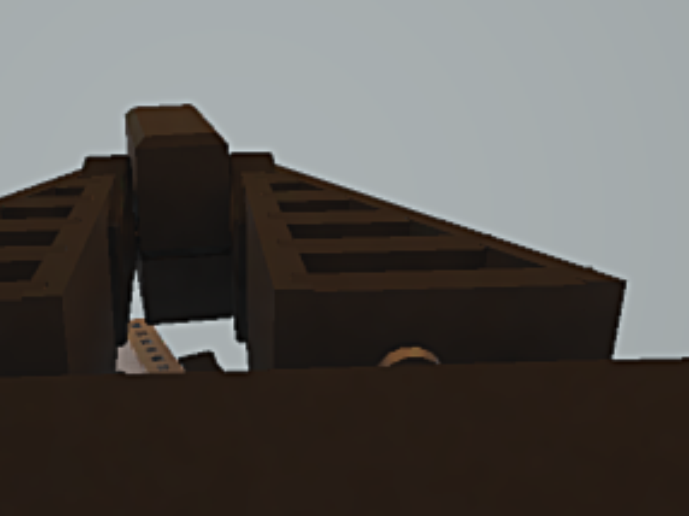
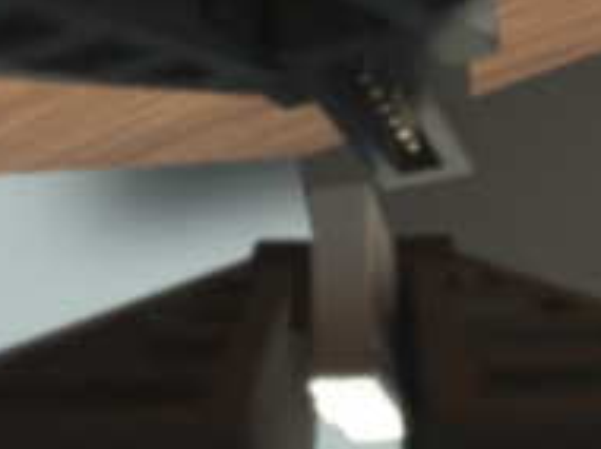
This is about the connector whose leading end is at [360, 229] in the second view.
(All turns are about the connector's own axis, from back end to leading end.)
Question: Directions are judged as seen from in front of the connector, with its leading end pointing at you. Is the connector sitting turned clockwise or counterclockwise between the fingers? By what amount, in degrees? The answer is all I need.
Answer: 8 deg clockwise

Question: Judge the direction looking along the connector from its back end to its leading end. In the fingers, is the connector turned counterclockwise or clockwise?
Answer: counterclockwise
